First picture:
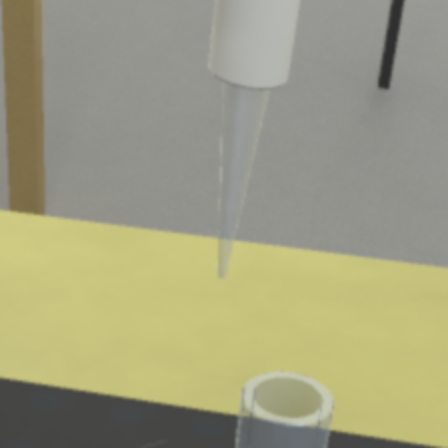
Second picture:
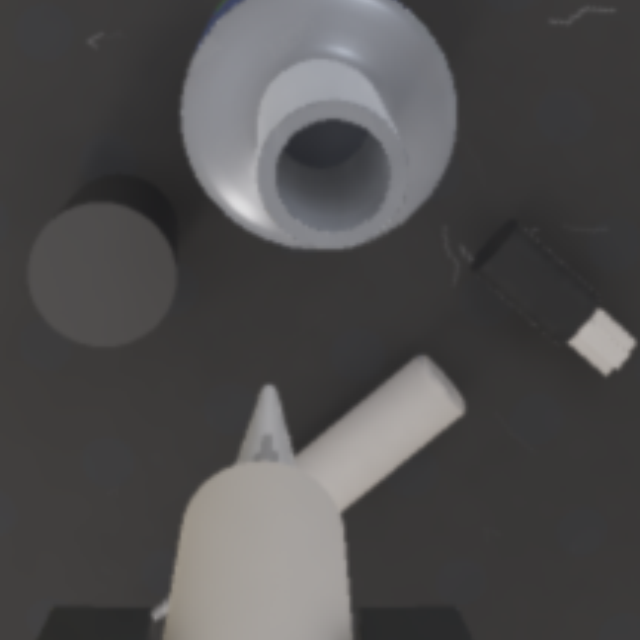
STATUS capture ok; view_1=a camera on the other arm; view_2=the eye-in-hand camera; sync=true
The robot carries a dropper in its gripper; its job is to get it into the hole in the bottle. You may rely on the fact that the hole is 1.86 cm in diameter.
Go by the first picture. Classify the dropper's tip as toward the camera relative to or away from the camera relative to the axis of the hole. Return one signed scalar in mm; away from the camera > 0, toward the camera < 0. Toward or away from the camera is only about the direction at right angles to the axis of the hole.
23.0
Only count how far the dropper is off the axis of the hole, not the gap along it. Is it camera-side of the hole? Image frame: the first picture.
No.
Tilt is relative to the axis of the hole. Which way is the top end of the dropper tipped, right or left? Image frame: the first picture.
It's tipped right.
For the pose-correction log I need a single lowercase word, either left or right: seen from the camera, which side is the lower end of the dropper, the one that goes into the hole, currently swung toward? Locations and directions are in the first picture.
left
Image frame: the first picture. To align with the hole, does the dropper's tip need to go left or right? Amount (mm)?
Right, 21.2 mm
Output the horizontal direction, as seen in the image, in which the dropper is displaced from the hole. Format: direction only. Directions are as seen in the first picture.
left
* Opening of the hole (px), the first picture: (288, 397)
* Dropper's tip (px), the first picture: (221, 276)
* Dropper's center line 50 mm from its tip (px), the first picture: (245, 92)
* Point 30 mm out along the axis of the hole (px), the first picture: (302, 298)
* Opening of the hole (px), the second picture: (333, 175)
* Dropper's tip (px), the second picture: (269, 392)
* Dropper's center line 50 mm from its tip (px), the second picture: (263, 519)
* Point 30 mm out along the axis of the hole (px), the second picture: (342, 217)
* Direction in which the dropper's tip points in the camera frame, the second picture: [0.02, -0.33, 0.94]
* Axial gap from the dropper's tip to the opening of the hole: 20.4 mm
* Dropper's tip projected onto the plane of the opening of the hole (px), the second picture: (269, 351)
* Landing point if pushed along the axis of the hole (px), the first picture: (215, 340)
